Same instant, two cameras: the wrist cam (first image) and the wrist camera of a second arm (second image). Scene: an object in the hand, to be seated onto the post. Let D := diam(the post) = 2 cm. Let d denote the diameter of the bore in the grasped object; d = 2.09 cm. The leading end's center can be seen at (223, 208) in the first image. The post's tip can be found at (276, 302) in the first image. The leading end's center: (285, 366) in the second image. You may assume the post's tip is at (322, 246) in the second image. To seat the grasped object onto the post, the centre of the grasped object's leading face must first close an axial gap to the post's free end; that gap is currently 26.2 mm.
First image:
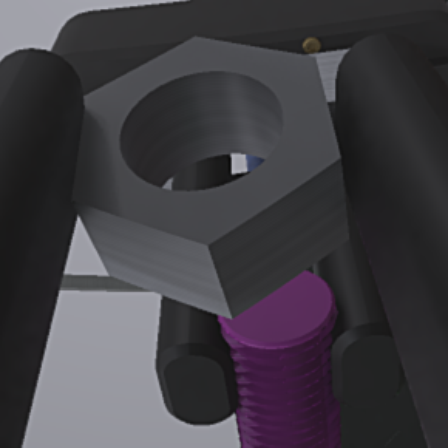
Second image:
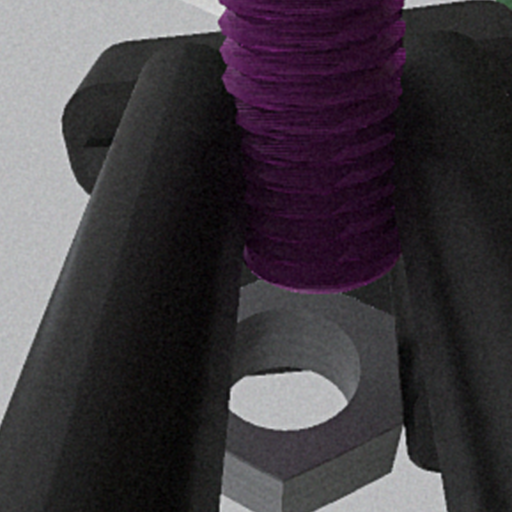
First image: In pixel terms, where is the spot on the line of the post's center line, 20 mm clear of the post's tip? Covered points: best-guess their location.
(266, 211)

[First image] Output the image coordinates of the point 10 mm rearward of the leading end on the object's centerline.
(210, 163)

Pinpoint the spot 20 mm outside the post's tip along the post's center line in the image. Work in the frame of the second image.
(327, 364)

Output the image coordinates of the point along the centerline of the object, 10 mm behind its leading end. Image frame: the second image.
(285, 400)

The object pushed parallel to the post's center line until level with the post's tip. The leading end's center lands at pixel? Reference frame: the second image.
(274, 219)

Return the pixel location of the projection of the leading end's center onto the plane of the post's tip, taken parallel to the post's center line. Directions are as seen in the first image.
(242, 332)

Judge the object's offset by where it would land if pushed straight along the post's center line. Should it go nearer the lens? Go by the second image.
Yes

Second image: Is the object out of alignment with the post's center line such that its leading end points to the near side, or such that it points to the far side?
Near side

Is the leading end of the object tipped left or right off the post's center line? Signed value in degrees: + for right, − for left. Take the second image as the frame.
3

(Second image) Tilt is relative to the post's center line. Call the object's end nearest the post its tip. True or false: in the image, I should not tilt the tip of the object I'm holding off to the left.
False

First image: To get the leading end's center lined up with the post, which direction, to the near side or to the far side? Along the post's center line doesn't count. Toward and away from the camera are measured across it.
Far side

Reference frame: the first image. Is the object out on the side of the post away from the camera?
No
